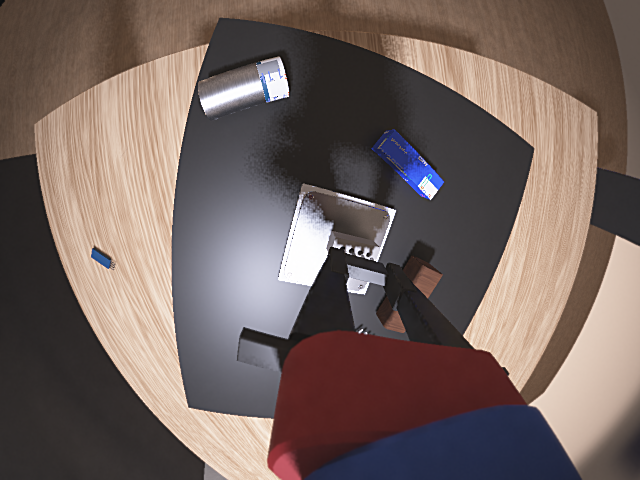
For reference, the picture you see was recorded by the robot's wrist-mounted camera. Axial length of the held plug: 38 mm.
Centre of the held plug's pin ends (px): (358,255)
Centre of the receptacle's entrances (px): (355,252)
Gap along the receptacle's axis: 3 mm
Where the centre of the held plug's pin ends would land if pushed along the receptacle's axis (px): (357,254)
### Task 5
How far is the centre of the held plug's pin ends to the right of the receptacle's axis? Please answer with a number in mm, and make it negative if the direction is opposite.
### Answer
+1
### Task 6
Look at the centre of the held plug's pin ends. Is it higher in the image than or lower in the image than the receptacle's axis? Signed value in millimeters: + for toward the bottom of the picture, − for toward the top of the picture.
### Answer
+2
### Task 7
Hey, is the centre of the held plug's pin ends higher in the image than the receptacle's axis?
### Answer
No
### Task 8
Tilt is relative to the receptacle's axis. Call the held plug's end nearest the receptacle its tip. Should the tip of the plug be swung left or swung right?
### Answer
It should be swung left.
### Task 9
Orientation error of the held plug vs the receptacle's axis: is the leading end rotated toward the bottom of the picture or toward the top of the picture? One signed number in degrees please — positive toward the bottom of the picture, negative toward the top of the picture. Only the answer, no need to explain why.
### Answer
+2
